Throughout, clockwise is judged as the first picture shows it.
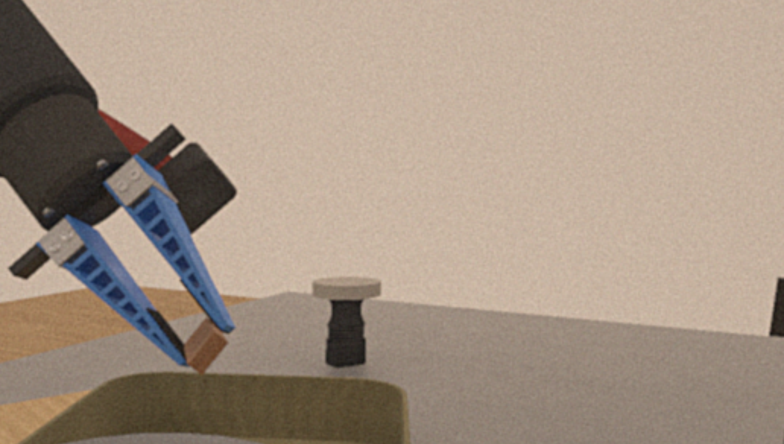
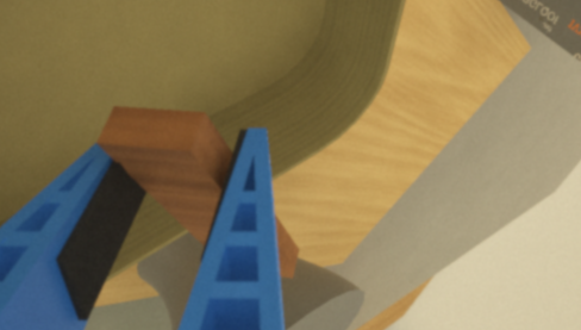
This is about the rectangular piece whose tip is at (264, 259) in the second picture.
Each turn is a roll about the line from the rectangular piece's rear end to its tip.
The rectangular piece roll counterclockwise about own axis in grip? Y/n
yes

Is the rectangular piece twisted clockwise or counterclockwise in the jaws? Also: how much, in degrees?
counterclockwise, 9°
